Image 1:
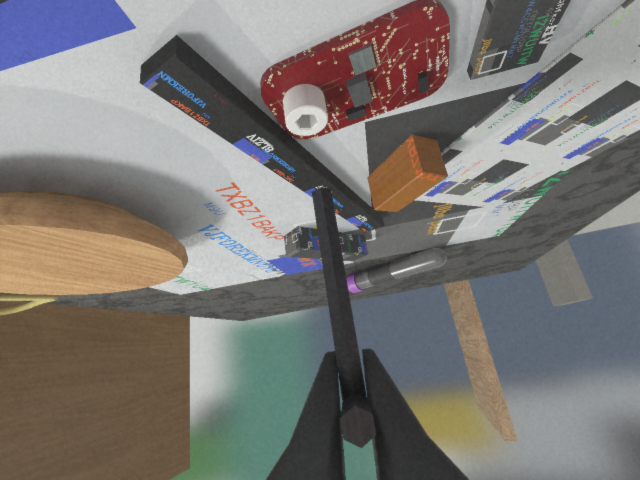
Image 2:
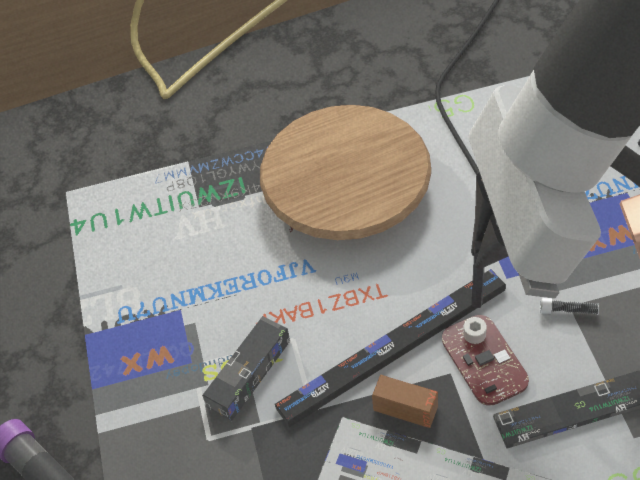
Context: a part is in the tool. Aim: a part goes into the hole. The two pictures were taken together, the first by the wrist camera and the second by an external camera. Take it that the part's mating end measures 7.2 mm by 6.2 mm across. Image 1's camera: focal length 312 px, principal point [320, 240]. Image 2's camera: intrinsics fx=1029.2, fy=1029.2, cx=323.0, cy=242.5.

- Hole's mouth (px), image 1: [307, 122]
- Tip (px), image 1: [321, 191]
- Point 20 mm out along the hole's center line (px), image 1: [314, 171]
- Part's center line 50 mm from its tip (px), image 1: [347, 356]
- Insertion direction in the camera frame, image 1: [-0.14, -0.93, 0.33]
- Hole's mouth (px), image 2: [475, 326]
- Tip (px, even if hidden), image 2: [476, 304]
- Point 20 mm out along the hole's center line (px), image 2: [476, 309]
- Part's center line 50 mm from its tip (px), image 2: [479, 258]
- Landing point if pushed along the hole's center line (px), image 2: [475, 327]
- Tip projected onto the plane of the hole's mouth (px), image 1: [310, 121]

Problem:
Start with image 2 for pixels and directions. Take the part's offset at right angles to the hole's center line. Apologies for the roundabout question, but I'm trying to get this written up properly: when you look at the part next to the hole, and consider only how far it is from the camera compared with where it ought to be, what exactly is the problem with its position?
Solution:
It's too close to the camera

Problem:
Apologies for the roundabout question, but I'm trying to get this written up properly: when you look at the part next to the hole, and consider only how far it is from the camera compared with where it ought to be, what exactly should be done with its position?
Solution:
Move it farther from the camera

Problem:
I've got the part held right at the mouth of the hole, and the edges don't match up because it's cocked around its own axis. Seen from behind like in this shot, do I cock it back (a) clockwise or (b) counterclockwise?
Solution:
b

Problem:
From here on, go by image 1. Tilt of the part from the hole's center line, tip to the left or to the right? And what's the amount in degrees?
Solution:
0.0 deg
